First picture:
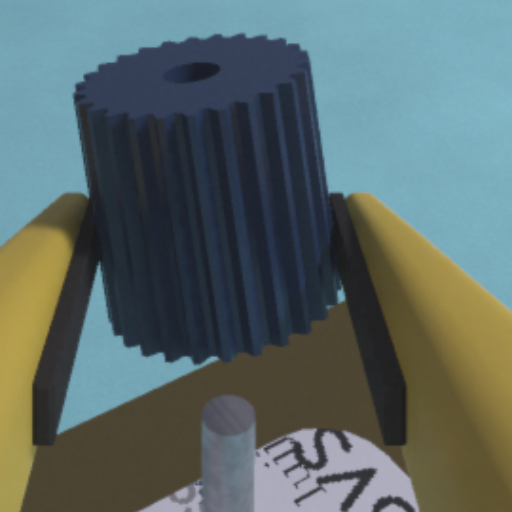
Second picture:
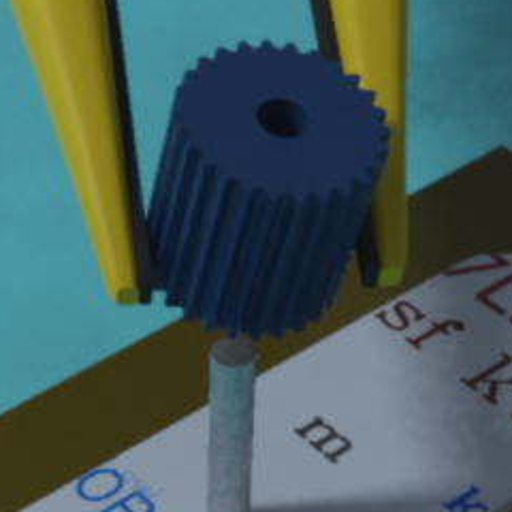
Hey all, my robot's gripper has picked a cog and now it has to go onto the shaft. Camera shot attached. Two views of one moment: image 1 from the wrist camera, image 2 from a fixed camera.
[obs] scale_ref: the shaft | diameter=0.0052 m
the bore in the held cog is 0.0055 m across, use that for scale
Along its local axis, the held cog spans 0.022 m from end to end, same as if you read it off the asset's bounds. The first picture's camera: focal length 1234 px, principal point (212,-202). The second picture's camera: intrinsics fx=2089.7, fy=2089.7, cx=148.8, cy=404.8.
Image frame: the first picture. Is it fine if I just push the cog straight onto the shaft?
Not yet. Tilt the cog's rear end 8° right and 11° towards the camera, pivoting on its leading end. Then slide it straight on.
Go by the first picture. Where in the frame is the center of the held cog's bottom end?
(224,296)
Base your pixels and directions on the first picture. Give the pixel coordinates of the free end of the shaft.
(228,415)
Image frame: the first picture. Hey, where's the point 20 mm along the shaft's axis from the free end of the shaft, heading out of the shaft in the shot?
(229,241)
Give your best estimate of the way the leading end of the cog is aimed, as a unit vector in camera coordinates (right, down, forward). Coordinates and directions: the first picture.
[0.14, 0.98, 0.11]
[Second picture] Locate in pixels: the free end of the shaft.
(233,351)
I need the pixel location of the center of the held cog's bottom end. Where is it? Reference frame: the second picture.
(240,260)
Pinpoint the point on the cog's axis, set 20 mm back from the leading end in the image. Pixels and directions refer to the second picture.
(278,133)
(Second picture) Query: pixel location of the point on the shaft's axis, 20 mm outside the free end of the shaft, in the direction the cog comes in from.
(237,212)
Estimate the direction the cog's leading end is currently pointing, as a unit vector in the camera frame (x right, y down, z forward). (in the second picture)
[-0.16, 0.59, 0.79]
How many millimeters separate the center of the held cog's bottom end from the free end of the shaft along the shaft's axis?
13.6 mm
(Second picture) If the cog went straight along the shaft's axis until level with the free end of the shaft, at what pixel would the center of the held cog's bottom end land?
(237,353)
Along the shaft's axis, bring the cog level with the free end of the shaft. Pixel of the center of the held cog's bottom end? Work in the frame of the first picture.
(224,412)
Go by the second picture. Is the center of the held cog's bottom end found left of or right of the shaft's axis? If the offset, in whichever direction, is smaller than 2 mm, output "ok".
ok
